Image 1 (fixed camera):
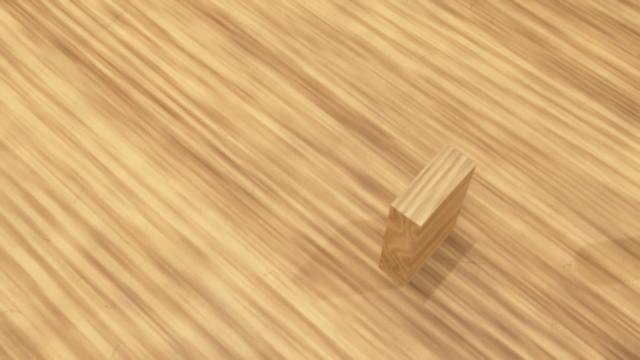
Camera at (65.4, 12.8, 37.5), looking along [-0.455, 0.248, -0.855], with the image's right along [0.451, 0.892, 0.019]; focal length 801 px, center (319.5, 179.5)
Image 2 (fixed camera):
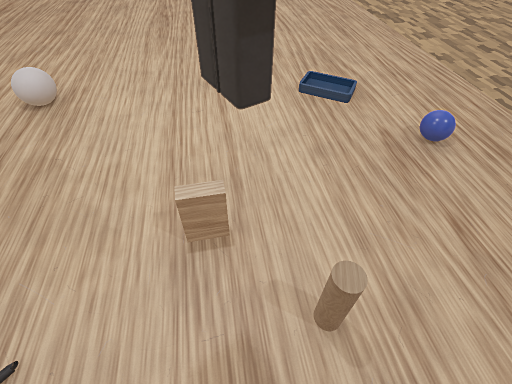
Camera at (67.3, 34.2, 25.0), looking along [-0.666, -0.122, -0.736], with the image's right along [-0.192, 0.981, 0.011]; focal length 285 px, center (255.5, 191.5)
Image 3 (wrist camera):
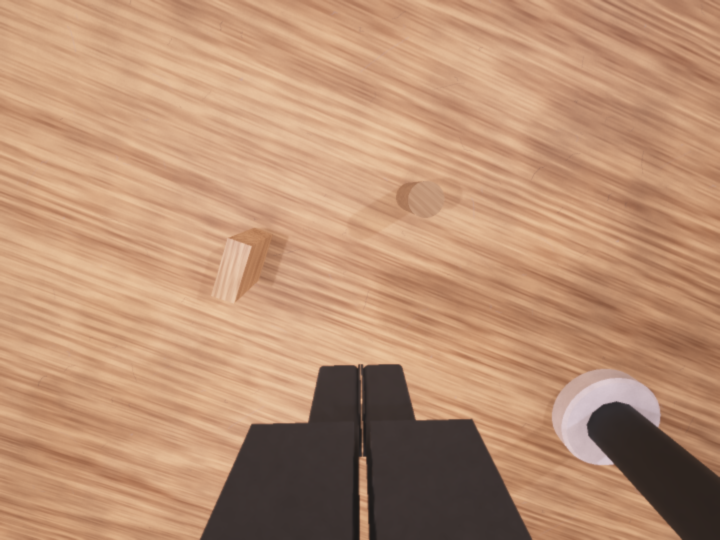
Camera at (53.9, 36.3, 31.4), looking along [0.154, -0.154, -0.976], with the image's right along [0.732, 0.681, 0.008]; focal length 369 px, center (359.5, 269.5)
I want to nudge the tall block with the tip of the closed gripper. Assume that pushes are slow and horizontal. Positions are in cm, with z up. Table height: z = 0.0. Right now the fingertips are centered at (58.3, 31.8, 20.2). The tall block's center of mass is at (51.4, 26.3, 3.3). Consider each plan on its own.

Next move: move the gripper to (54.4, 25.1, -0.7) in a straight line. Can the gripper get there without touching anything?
No.

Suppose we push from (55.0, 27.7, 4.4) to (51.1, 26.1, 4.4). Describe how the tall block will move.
It starts to tip over.
